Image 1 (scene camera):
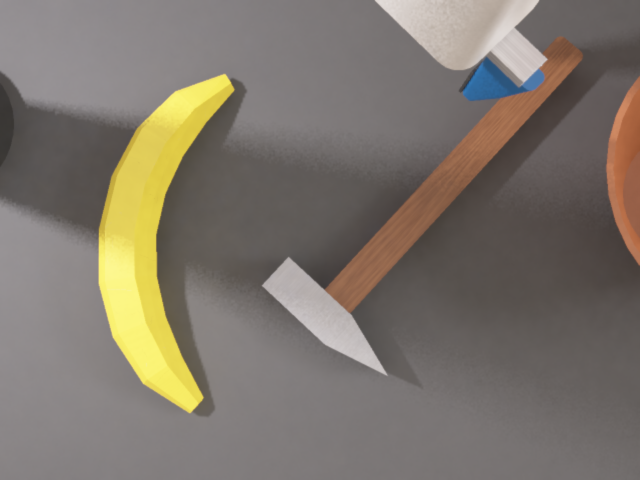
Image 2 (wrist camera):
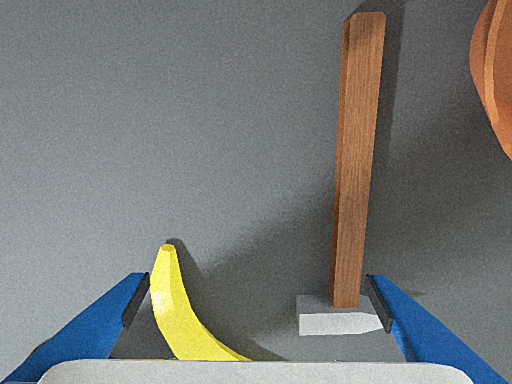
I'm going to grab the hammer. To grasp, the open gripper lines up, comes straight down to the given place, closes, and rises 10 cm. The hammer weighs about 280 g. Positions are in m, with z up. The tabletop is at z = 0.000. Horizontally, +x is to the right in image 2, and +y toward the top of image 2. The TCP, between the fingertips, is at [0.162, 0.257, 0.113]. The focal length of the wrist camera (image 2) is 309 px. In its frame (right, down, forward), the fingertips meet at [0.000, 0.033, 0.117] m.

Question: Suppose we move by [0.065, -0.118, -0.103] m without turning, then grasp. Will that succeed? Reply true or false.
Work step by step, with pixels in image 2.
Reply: Open fingertips: [287, 318] and [385, 319]
Their height above the table: 0.010 m
Way in: clear.
The fingers overlap it by 0.012 m from their tips.
They meet a corner or a slope.
That's too steep for friction to hold.
Answer: false

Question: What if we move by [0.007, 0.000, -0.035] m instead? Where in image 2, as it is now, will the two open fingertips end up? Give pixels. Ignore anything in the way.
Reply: [188, 232] and [356, 234]

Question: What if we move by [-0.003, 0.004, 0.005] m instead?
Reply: [135, 277] and [363, 279]

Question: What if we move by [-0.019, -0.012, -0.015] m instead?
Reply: [123, 278] and [307, 280]

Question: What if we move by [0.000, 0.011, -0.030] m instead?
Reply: [168, 215] and [346, 217]

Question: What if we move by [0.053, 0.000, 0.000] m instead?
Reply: [291, 278] and [506, 280]

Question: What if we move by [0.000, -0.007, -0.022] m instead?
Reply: [167, 260] and [347, 261]
